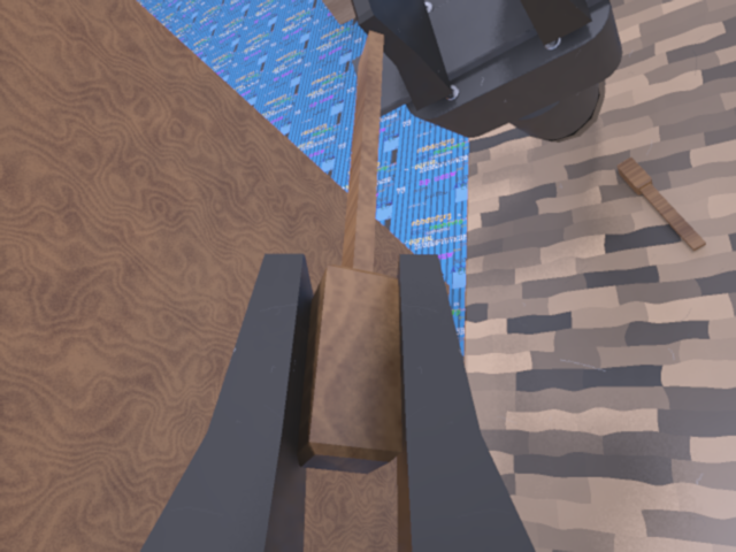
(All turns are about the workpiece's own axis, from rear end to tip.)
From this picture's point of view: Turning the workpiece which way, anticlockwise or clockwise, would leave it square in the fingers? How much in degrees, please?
anticlockwise, 18°
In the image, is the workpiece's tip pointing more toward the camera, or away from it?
away
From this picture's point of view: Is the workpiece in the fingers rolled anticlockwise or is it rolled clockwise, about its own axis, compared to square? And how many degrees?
clockwise, 18°
